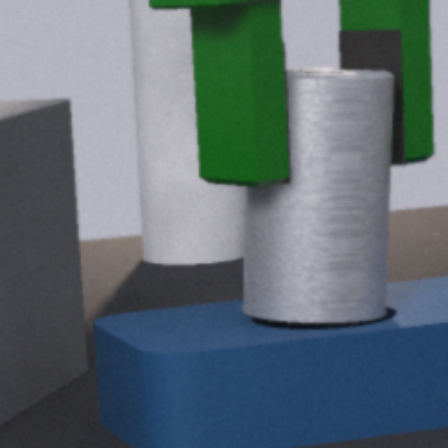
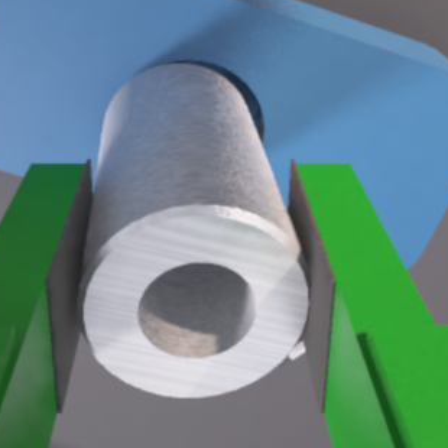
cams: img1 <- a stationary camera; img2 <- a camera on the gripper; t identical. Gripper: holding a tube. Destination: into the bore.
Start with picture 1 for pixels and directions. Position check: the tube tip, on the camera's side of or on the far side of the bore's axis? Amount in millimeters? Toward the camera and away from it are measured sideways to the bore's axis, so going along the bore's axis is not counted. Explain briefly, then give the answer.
Picture 1: tip at [314, 311], bore at [324, 315]
Picture 2: tip at [177, 132], bore at [189, 130]
Let g be the gap along the axis, d the offset away from picture 1's camera, and s the offset to the right in picture 1
s ≈ -2.4 mm
In picture 1 it looks 1.1 mm out along the axis: 0.98 g + 0.18 d = 1.1
In picture 2 it looks 0.5 mm out along the axis: 0.43 g - 0.69 d + 0.58 s = 0.5
Solving: g = 1.5 mm, d = -1.8 mm
Answer: 1.8 mm to the camera's side
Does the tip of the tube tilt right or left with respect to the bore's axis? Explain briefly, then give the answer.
Tip at [314, 311]
50 mm back along its center line: [319, 118]
If it were straight, that would be at [307, 119]
The difference has a component of 12.5 px right
At about 3.94 px/mm, that's 12.5 / 3.94 = 3.2 mm
Its back end leans asin(3.2 / 50) = 4° that way, so its tip points left
Answer: Left
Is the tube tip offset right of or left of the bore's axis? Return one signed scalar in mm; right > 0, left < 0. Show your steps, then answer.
Tip at [314, 311], bore at [324, 315]
Gap along the axis ≈ 1.5 mm
Pushed straight in, it lands at [314, 317]
Its miss has a component of 9.4 px left
Scale that way ≈ 3.85 px/mm
Offset = 9.4 / 3.85 = 2.4 mm
Answer: -2.4
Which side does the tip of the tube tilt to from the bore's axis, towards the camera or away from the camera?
Towards
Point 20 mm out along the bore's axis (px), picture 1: [321, 240]
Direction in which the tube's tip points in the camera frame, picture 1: [0.00, 0.98, 0.20]
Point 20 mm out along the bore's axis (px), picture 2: [189, 169]
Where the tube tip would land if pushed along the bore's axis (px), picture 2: [177, 130]
